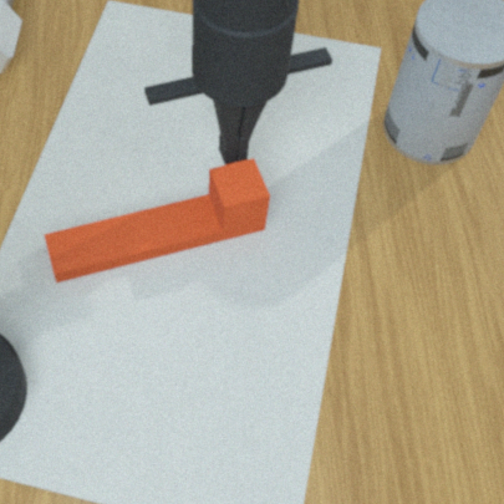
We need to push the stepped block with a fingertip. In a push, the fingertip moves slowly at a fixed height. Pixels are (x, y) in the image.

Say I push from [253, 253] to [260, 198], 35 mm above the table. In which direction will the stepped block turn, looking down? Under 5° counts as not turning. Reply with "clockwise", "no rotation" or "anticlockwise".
anticlockwise
